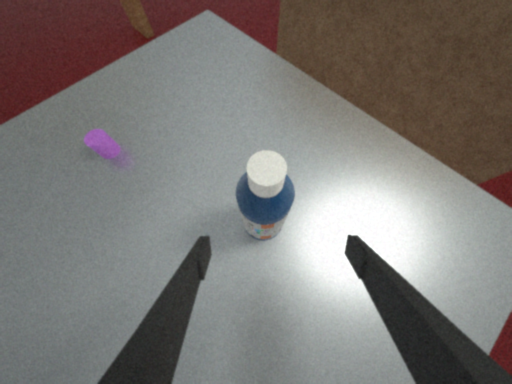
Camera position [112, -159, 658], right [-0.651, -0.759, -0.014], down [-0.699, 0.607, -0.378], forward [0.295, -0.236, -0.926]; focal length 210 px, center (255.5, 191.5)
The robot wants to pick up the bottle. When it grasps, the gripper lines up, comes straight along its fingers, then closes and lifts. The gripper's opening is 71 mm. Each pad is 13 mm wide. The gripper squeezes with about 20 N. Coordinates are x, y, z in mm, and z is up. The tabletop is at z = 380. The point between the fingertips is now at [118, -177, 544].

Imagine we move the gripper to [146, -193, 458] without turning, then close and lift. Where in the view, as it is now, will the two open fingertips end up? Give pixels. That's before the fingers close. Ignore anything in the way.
[225, 224] and [299, 223]

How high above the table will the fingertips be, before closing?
78 mm

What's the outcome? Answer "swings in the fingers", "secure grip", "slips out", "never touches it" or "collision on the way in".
slips out

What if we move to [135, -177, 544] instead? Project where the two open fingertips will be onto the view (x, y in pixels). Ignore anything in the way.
[192, 220] and [320, 219]

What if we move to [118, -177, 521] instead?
[218, 250] and [331, 249]
